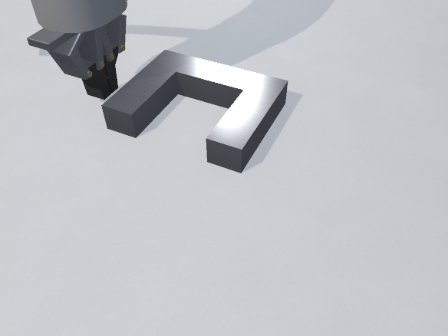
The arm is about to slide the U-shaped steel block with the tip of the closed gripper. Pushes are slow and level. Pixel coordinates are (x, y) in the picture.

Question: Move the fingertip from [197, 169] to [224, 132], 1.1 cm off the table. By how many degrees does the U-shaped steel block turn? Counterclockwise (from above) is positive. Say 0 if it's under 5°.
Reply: 15
